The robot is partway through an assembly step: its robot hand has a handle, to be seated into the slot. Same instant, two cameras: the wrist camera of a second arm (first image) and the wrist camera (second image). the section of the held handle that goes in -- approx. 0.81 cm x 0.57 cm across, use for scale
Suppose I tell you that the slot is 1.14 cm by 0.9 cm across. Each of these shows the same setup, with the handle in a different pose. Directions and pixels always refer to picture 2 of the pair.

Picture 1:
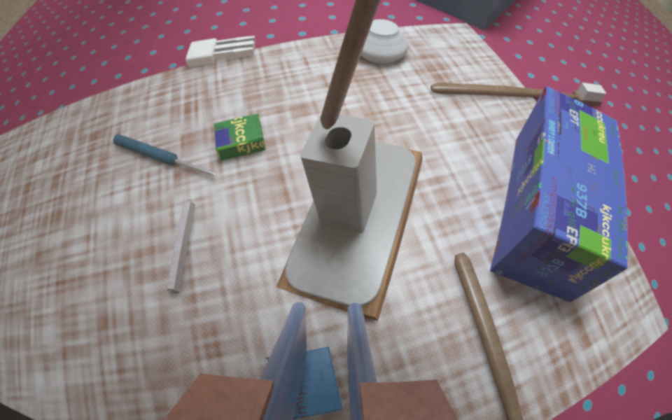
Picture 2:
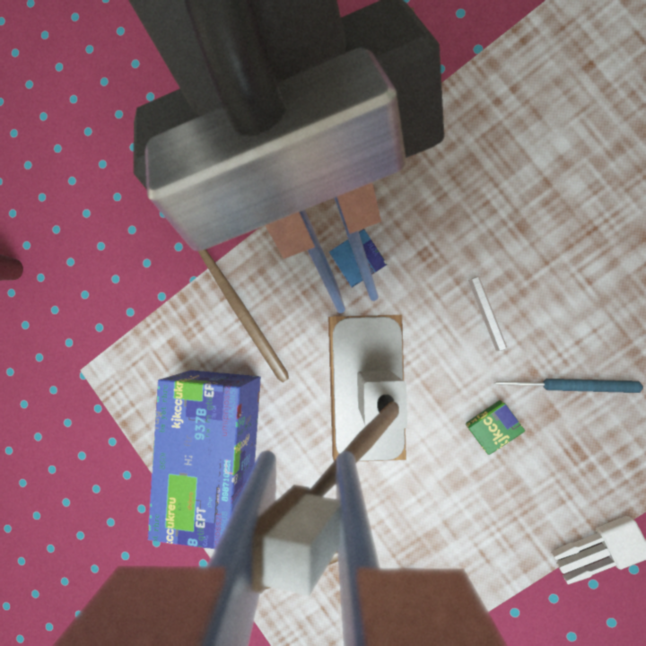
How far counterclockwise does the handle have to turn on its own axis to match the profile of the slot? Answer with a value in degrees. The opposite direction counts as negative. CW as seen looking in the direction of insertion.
2
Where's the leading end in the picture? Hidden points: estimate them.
(394, 408)

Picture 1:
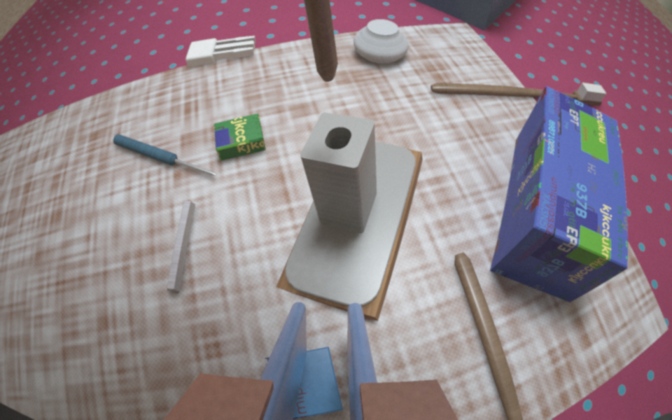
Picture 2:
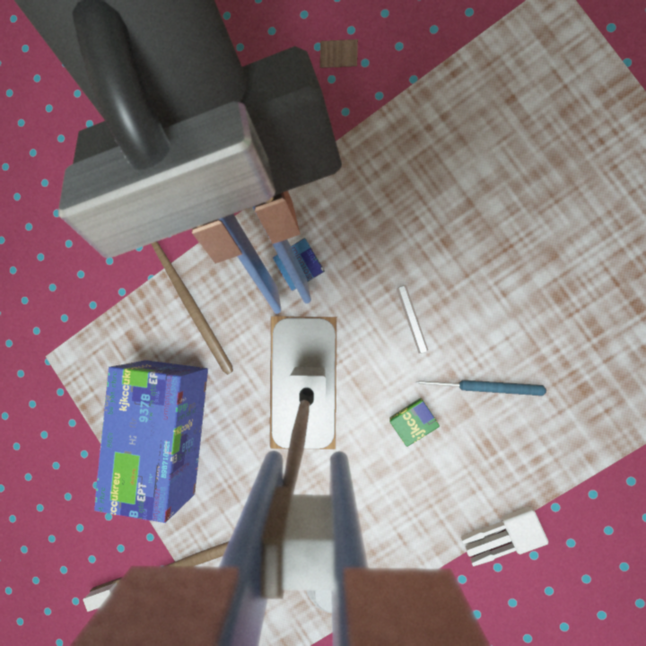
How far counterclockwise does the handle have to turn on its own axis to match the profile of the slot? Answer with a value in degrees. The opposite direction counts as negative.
0
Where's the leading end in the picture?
(304, 406)
